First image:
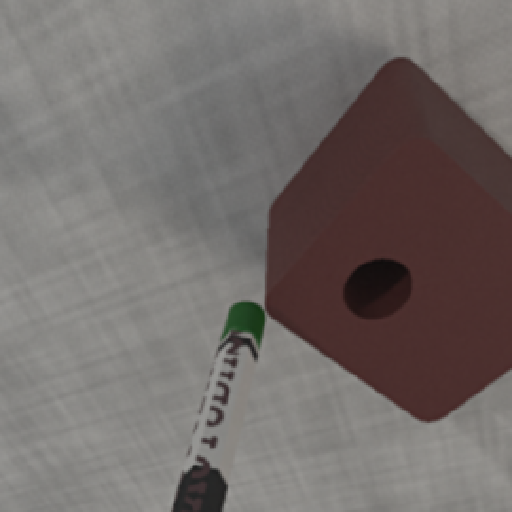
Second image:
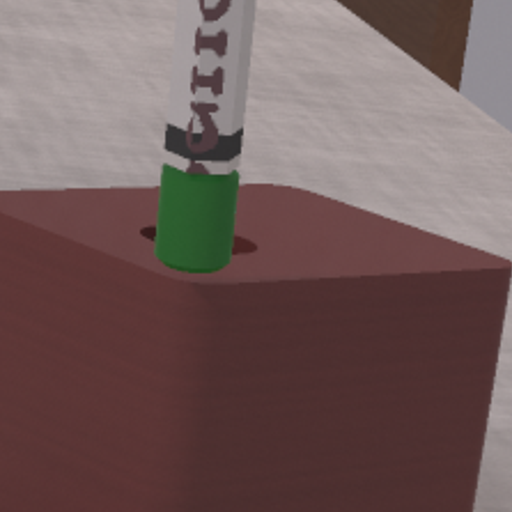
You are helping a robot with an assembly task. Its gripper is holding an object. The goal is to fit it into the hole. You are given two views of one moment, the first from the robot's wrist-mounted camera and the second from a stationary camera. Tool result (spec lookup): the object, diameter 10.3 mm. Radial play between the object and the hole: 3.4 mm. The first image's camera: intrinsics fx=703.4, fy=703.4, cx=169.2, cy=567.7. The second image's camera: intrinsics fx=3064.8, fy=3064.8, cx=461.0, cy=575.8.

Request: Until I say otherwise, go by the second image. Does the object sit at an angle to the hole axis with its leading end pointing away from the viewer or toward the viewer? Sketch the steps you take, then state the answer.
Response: If it were straight, the object would be seen about 78° from end-on
It's seen about 72° from end-on
Its back end leans 78 - 72 = 6° toward the viewer, so its leading end points away from the viewer
=> Away
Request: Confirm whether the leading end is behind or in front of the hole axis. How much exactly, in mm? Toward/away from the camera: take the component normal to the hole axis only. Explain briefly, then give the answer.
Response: The second image: leading end at [192, 263], hole at [199, 239]
The first image: leading end at [247, 315], hole at [377, 290]
Let g be the gap along the axis, d the offset away from the second image's camera, and s the offset to the right in the second image
s ≈ -0.5 mm
In the second image it looks -3.2 mm out along the axis: 0.98 g + 0.2 d = -3.2
In the first image it looks -33.0 mm across the axis (right is positive): 1.0 d - 0.09 s = -33.0
Solving: g = 3.5 mm, d = -33.0 mm
=> 33.0 mm in front
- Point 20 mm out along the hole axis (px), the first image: [383, 337]
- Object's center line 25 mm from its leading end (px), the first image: [232, 374]
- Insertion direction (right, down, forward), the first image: [0.10, -0.80, 0.59]
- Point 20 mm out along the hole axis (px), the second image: [217, 102]
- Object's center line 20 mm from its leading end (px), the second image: [205, 117]
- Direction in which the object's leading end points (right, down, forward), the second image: [-0.13, 0.91, 0.39]
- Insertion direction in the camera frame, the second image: [-0.15, 0.94, 0.29]
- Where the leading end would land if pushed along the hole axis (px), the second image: [188, 288]
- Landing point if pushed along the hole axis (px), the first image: [247, 308]
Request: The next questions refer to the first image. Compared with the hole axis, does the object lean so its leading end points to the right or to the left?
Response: Right
